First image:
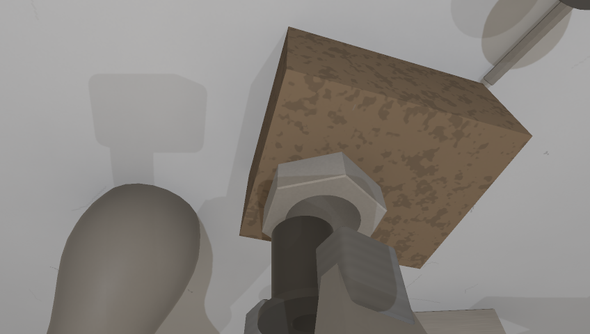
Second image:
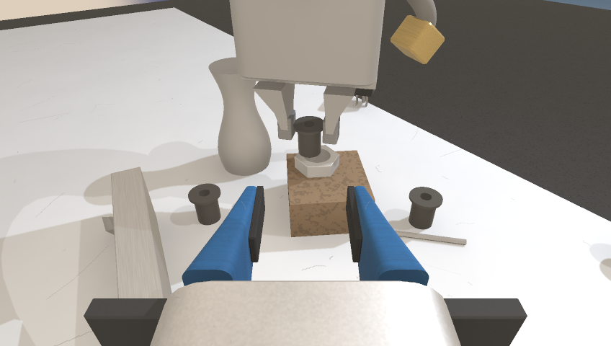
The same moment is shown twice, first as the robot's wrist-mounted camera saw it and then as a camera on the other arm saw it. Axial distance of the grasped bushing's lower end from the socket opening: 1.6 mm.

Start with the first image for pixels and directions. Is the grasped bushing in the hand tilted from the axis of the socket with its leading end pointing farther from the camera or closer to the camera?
closer
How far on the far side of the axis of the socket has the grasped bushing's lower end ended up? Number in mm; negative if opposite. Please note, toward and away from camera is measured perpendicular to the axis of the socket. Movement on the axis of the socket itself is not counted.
4
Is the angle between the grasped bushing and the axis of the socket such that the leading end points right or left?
left
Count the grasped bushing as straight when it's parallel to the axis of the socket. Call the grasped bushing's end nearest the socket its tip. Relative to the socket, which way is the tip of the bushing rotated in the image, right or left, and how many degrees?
Left, 2.8 degrees
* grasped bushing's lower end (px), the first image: [302, 236]
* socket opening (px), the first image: [322, 222]
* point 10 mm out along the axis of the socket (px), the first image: [325, 251]
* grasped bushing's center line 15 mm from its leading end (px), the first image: [306, 283]
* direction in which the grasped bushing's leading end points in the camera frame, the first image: [-0.05, -0.65, 0.76]
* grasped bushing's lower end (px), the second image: [309, 151]
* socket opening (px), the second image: [317, 155]
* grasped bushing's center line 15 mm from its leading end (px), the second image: [309, 135]
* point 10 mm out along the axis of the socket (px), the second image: [317, 144]
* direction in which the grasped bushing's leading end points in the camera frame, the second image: [0.03, 0.78, 0.62]
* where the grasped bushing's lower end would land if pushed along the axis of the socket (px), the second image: [309, 152]
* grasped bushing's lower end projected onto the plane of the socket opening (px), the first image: [302, 232]
